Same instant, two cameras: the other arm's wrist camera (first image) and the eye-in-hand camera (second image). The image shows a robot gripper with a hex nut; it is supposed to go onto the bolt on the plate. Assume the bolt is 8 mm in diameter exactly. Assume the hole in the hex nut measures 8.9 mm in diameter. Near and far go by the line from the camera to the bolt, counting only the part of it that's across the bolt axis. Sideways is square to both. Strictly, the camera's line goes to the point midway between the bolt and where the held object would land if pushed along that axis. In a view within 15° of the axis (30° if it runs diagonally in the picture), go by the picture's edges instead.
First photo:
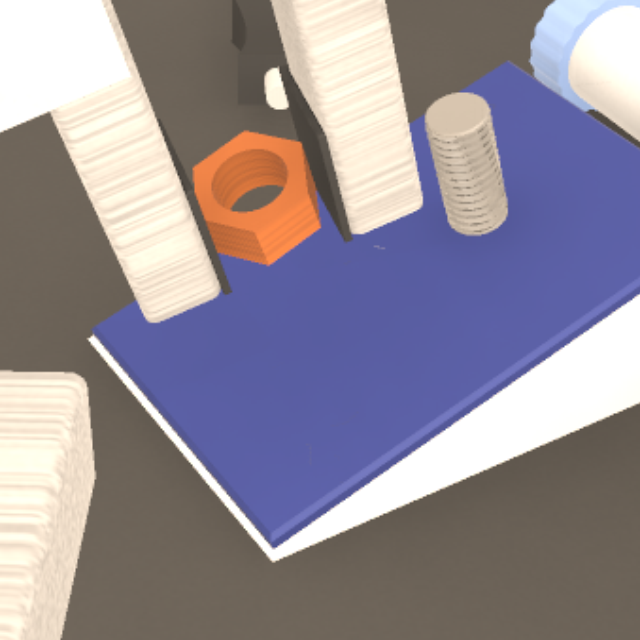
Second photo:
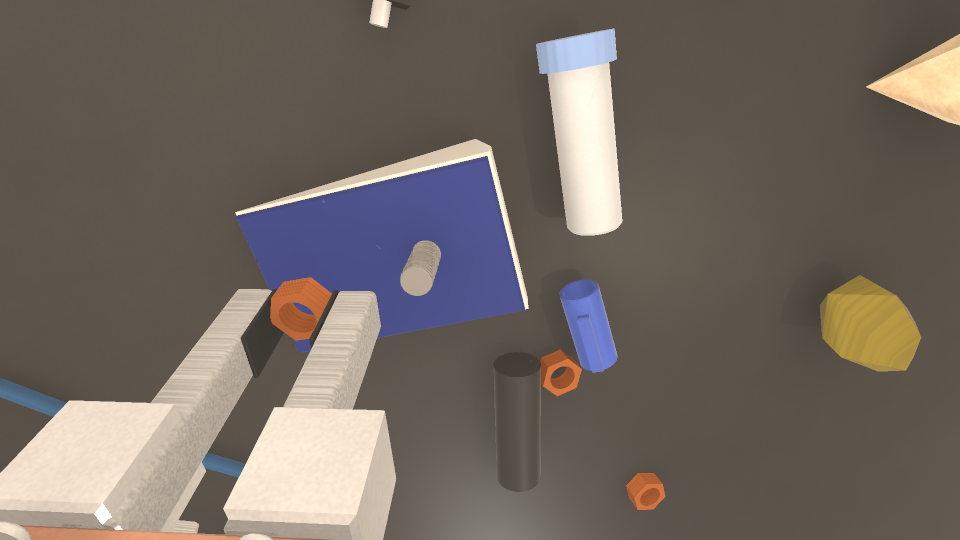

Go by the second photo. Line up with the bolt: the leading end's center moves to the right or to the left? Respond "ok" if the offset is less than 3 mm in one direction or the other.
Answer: Right

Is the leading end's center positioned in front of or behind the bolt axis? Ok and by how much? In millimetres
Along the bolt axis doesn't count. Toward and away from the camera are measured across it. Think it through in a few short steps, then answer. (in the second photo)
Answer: The second photo: leading end at (308, 300), bolt at (415, 282)
The first photo: leading end at (264, 215), bolt at (456, 112)
Let g be the gap along the axis, d the offset away from the second photo's camera, and s the offset to the right in the second photo
s ≈ -19.9 mm
In the second photo it looks 13.2 mm out along the axis: 0.47 g + 0.87 d + 0.15 s = 13.2
In the first photo it looks -6.7 mm out along the axis: 0.76 g - 0.63 d - 0.17 s = -6.7
Solving: g = 1.5 mm, d = 17.8 mm
=> 17.8 mm behind

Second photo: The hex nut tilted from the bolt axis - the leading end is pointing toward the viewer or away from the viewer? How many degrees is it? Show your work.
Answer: Leading end at (308, 300)
10 mm back along its center line: (292, 326)
If it were straight, that would be at (293, 321)
The difference has a component of 5.3 px away from the viewer
At about 3.6 px/mm, that's 5.3 / 3.6 = 1.5 mm
Its tail end leans asin(1.5 / 10) = 9° that way, so its leading end points toward the viewer
=> 9° toward
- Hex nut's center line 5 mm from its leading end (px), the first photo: (253, 189)
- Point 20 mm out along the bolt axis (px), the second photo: (399, 325)
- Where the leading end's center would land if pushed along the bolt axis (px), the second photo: (310, 297)
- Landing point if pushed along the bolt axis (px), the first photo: (267, 224)

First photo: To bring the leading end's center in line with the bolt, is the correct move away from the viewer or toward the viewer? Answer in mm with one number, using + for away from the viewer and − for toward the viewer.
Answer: 9.8
